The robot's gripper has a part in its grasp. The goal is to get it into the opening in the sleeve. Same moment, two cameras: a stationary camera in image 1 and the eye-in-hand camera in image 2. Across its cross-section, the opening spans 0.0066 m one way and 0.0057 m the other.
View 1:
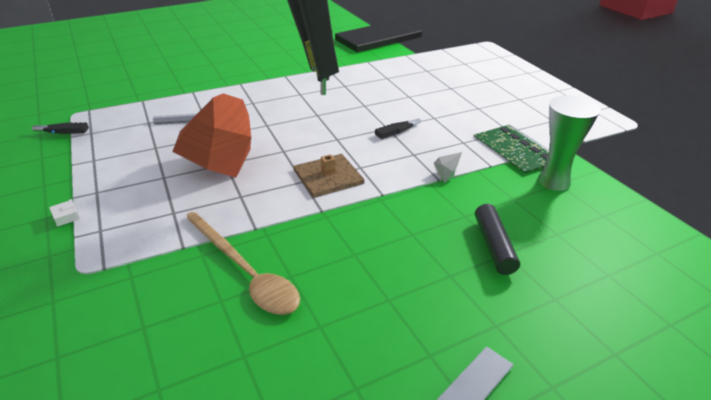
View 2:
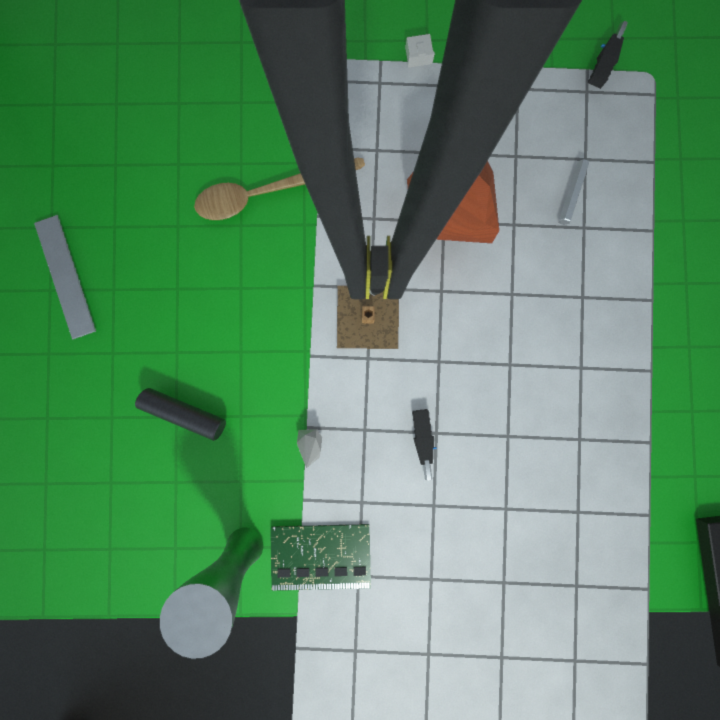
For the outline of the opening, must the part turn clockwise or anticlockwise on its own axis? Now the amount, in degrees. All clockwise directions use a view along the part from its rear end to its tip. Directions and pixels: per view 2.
Can't tell exactly from this view: probably between 14° clockwise and 16° anticlockwise. A closer look or another angle would help.
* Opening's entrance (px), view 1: x=327, y=157
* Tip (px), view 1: x=323, y=94
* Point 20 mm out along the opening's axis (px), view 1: x=327, y=137
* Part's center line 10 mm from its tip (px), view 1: x=323, y=82
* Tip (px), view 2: x=374, y=290
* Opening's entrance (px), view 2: x=368, y=313
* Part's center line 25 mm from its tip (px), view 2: x=376, y=278
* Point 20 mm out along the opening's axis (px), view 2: x=369, y=307
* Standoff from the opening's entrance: 58.6 mm
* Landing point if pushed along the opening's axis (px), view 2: x=370, y=311
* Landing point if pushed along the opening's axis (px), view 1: x=325, y=157

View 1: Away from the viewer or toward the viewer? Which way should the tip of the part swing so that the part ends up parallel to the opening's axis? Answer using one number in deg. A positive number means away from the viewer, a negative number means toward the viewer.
1
